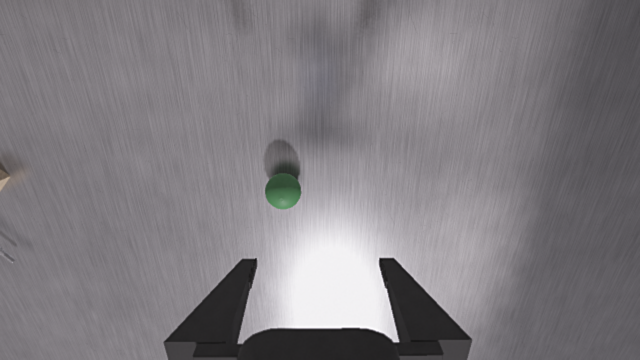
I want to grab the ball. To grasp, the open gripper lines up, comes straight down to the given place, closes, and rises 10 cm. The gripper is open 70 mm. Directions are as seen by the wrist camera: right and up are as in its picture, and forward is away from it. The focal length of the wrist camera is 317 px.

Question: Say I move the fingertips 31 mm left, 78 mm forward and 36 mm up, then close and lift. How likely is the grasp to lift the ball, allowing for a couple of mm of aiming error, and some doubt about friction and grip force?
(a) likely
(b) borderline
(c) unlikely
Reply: a

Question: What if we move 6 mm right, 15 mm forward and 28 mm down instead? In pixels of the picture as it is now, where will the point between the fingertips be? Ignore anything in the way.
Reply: [327, 300]

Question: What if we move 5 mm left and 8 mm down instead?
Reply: [309, 274]

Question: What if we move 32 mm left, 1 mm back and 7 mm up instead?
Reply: [263, 248]

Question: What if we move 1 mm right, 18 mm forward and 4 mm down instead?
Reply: [319, 259]
